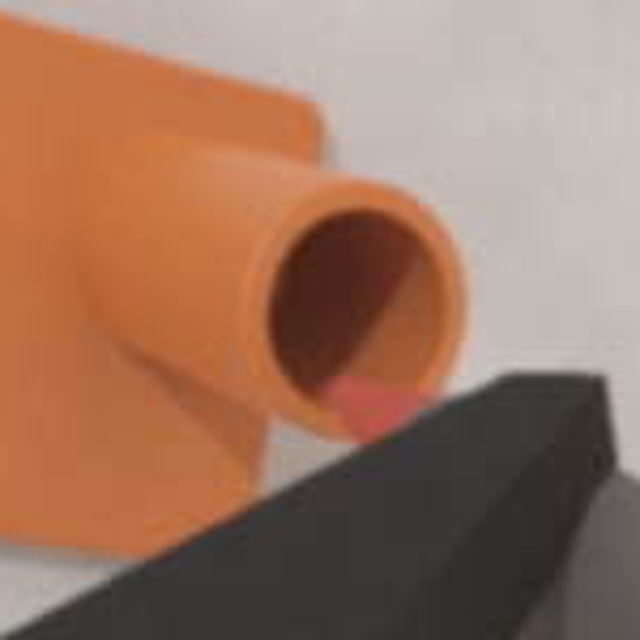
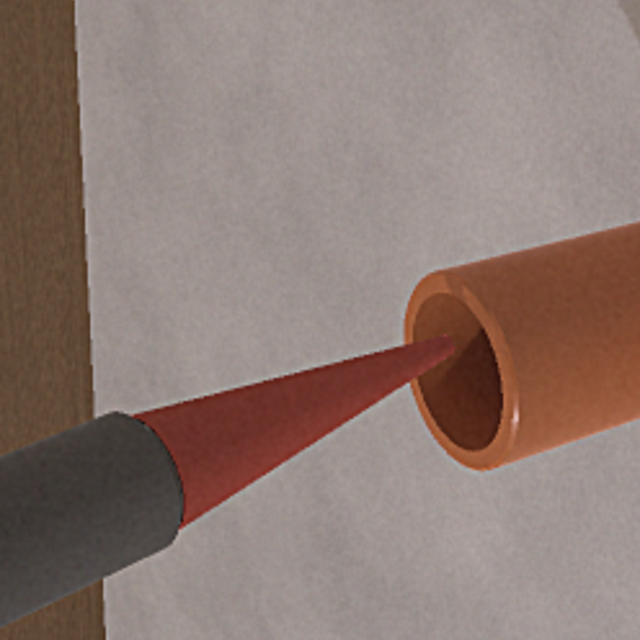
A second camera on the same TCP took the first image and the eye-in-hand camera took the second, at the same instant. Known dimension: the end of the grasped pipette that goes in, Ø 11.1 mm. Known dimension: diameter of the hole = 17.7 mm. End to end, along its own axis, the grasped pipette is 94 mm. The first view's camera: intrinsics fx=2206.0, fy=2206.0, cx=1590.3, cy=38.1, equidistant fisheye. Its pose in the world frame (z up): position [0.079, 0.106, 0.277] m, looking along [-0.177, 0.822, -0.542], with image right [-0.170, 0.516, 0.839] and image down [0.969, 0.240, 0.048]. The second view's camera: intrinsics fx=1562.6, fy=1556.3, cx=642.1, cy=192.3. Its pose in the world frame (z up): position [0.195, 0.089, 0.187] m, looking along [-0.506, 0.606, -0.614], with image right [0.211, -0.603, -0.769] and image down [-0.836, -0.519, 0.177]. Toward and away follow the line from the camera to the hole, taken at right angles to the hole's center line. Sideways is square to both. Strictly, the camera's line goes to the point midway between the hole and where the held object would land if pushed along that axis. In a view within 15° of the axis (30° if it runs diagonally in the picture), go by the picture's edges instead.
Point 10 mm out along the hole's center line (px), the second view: (374, 395)
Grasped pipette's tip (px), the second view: (447, 344)
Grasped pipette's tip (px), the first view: (340, 390)
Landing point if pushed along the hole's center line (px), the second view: (475, 336)
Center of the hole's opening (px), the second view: (455, 372)
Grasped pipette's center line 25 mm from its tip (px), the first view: (419, 449)
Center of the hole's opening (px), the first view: (358, 312)
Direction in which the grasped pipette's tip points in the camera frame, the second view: [0.63, -0.25, 0.74]
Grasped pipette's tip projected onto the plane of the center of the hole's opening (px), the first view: (323, 382)

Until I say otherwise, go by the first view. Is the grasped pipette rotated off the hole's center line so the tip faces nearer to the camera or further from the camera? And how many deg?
11° further

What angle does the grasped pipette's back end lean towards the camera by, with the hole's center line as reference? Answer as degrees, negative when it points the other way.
11

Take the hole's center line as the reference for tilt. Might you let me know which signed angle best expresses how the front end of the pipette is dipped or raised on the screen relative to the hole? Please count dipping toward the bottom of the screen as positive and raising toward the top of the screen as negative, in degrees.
-4°
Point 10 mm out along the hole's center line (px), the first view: (409, 330)

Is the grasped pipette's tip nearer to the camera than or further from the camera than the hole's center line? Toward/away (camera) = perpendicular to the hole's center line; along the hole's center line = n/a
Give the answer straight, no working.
Nearer

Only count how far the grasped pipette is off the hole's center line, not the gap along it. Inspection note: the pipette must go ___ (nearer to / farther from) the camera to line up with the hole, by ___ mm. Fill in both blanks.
Farther from, 1.1 mm

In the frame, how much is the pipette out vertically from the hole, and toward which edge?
6.7 mm, toward the bottom edge

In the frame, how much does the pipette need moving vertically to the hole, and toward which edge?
6.7 mm, toward the top edge
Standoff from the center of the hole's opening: 3.5 mm

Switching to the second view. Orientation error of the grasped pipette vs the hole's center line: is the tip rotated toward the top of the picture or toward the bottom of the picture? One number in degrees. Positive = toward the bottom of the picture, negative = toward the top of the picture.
-6

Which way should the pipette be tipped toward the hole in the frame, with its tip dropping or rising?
dropping

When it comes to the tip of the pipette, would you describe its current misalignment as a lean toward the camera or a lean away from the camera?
Away
